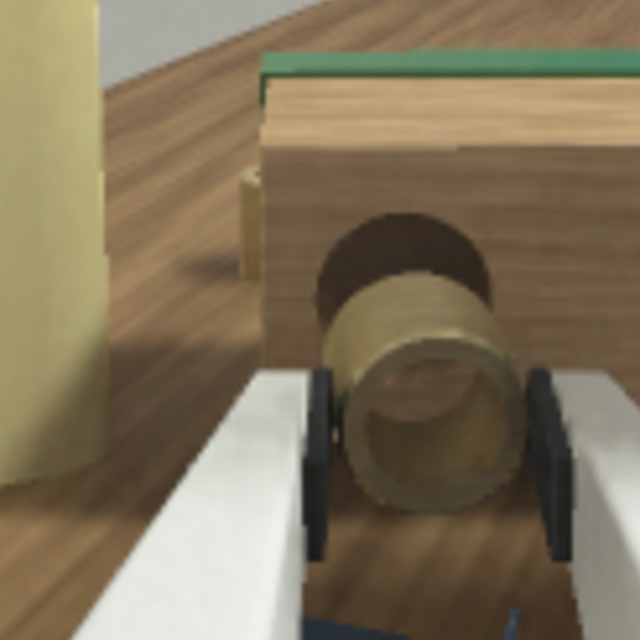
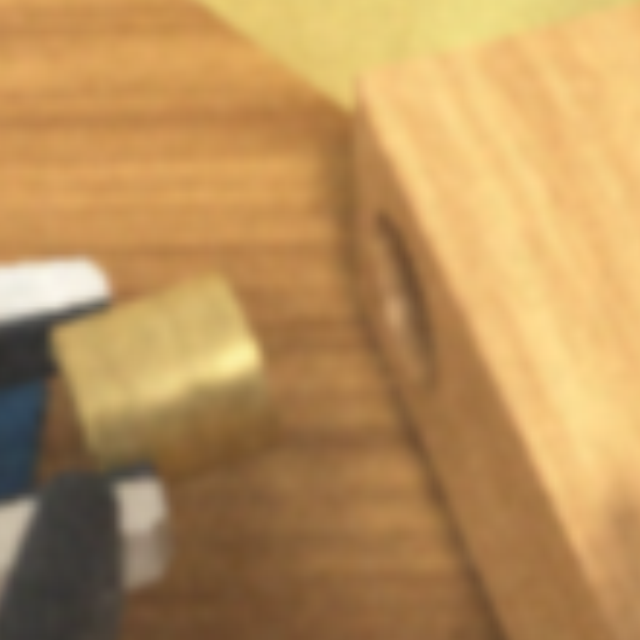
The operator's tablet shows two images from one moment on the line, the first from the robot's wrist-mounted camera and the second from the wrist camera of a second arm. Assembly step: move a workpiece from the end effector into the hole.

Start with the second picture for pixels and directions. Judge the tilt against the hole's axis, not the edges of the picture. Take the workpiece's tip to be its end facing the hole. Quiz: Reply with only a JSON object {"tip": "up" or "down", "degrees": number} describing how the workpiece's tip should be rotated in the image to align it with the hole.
{"tip": "down", "degrees": 5}

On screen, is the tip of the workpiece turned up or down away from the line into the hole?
up

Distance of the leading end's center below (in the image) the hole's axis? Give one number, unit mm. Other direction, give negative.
1

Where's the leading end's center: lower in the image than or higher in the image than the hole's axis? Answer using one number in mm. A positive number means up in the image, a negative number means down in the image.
-1

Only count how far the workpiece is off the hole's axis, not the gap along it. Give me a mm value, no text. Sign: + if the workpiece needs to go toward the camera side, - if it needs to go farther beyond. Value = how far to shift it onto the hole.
2
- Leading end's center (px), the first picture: (412, 360)
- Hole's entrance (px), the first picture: (404, 298)
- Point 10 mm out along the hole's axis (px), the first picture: (408, 321)
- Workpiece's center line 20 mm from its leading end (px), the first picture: (436, 426)
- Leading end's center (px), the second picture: (247, 359)
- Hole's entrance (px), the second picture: (405, 305)
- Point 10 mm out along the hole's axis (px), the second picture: (323, 327)
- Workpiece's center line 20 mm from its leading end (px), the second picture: (81, 421)
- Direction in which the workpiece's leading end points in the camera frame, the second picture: [0.92, -0.34, 0.19]
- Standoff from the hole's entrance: 19 mm
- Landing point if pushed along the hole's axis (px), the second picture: (405, 316)
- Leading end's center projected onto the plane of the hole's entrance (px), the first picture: (404, 313)

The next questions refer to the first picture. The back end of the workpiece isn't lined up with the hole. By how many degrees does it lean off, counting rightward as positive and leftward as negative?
+4°
